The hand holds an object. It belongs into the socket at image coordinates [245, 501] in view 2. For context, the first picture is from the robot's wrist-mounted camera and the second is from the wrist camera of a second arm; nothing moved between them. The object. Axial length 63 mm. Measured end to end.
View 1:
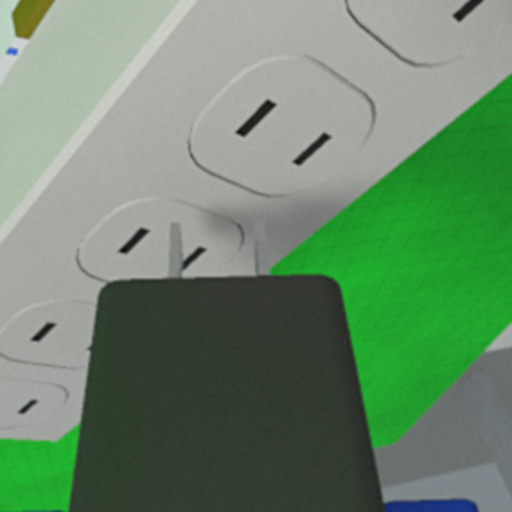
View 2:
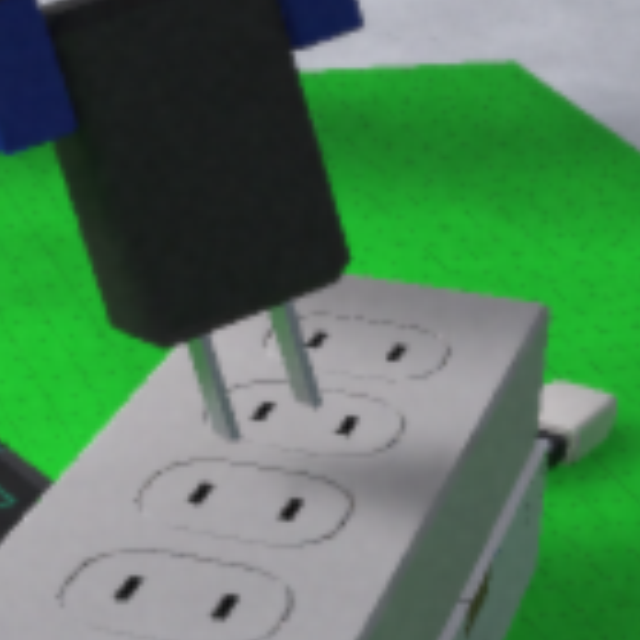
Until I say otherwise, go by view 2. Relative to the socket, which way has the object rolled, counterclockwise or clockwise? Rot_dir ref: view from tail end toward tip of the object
counterclockwise

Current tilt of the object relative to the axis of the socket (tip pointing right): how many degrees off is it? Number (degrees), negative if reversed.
+19

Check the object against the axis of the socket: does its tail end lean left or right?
left

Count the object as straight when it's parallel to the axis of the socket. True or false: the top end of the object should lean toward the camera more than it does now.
True

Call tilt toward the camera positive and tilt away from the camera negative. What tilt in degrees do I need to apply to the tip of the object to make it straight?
-7°

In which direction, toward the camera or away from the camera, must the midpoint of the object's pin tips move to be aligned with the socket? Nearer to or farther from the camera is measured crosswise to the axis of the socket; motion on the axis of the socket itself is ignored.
toward

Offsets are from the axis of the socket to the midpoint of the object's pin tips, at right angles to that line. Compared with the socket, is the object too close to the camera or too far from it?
Too far
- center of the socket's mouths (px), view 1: [163, 250]
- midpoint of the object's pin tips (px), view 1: [217, 236]
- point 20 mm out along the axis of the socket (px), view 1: [192, 351]
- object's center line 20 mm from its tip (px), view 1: [220, 331]
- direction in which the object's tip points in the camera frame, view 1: [-0.02, -0.75, 0.66]
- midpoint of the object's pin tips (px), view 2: [269, 420]
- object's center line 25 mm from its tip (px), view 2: [218, 252]
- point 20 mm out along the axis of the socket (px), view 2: [252, 365]
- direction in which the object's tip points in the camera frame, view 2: [0.28, 0.92, 0.29]
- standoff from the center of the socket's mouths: 7 mm
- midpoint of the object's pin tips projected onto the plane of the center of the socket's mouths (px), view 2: [266, 463]
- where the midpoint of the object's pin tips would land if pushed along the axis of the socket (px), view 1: [207, 203]
